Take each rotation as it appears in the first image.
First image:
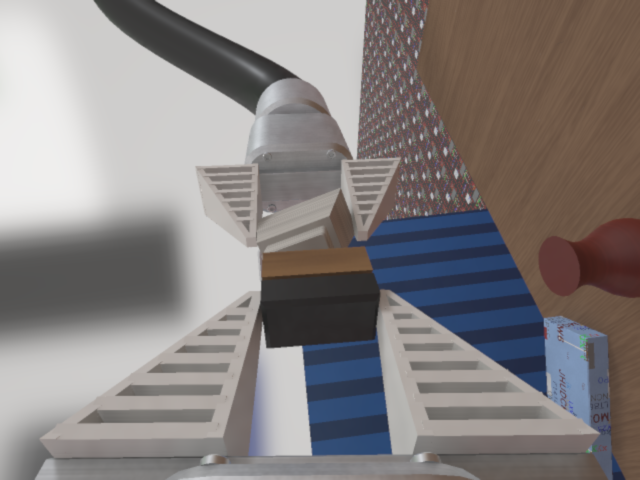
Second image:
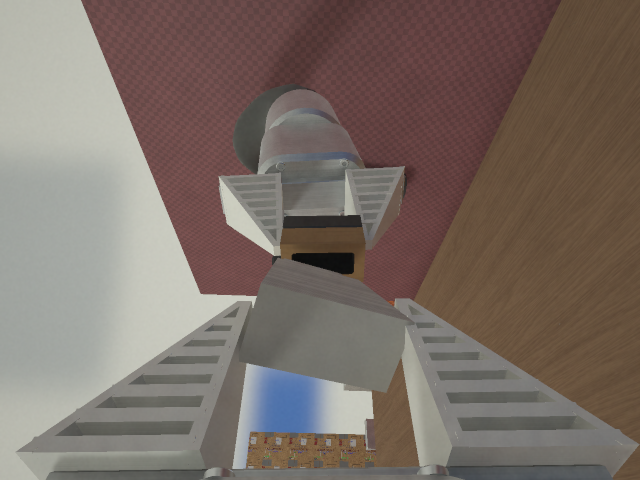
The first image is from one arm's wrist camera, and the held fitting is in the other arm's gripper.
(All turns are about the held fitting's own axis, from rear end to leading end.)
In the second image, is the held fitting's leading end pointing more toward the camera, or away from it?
Away
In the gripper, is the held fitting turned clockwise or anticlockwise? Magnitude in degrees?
Anticlockwise, 19°
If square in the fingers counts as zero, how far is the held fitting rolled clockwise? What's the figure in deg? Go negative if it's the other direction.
-19
